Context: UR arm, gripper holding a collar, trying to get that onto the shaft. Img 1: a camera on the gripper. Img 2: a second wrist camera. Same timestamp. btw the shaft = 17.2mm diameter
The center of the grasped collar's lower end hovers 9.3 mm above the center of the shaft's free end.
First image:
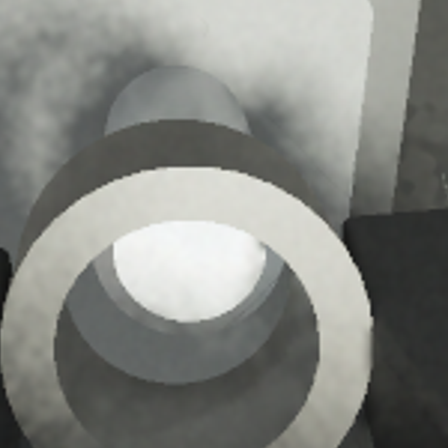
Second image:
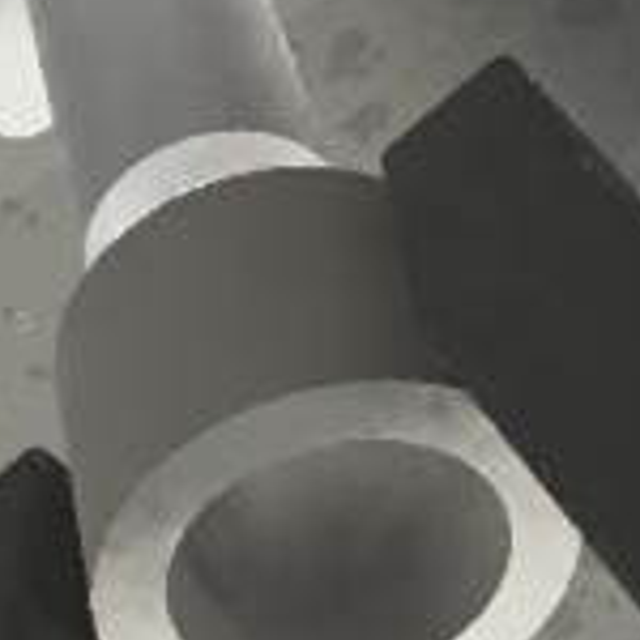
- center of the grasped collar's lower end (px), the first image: [176, 276]
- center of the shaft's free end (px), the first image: [189, 247]
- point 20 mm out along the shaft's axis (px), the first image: [197, 314]
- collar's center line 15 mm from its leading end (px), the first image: [185, 333]
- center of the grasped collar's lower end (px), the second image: [273, 346]
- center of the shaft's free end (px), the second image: [226, 265]
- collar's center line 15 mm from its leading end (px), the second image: [326, 523]
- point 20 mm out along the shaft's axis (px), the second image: [295, 482]
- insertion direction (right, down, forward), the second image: [-0.20, -0.62, 0.76]
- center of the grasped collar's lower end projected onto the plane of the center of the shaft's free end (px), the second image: [243, 252]
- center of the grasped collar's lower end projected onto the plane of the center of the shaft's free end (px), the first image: [174, 248]
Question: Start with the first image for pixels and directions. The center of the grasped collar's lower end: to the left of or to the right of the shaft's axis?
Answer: left
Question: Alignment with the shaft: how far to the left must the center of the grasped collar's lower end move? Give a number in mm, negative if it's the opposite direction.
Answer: -1.3
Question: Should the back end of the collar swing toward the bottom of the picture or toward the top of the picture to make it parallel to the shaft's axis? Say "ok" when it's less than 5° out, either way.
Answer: ok
